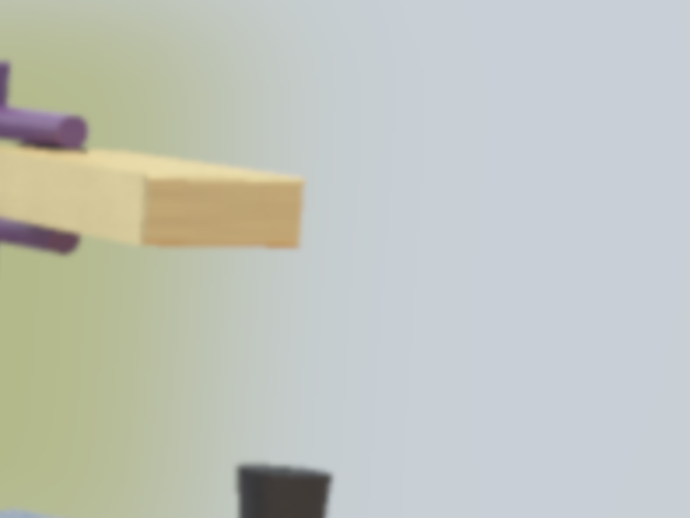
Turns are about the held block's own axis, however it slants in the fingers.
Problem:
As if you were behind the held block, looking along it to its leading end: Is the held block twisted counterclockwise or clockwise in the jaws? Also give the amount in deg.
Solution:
0 degrees

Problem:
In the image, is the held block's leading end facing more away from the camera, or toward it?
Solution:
Toward
